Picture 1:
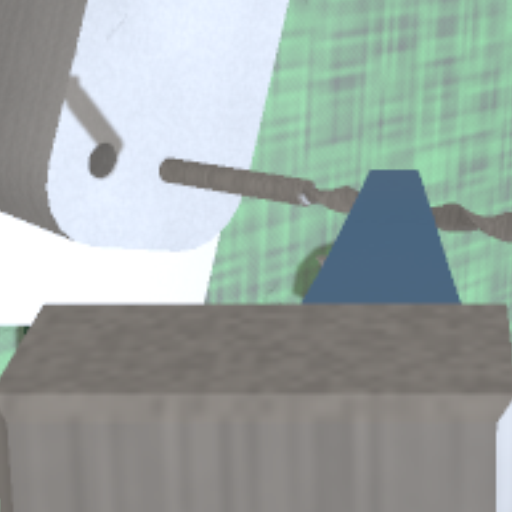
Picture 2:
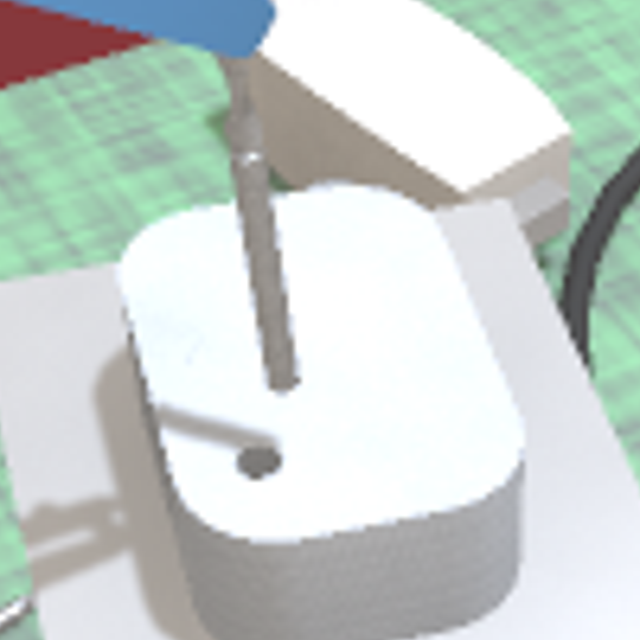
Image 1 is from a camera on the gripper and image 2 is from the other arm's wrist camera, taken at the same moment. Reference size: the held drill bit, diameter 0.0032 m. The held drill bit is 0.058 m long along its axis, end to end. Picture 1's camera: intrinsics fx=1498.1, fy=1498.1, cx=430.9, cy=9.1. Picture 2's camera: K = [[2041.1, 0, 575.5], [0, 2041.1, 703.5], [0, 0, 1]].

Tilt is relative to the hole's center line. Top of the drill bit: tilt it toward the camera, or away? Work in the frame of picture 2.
Toward
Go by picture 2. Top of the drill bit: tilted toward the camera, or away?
Away
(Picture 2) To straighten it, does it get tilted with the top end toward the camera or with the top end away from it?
Top toward
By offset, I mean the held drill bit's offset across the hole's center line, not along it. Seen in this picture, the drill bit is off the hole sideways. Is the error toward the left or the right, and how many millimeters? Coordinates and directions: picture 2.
Toward the right, 3.2 mm
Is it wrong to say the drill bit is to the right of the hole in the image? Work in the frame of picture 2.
No
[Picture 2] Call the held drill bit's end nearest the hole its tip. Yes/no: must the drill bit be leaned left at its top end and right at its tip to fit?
no
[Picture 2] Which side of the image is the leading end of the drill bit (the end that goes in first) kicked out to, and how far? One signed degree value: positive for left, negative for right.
-3°
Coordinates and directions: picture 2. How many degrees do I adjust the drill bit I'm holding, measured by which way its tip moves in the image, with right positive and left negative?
-3°
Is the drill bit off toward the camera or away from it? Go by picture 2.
away
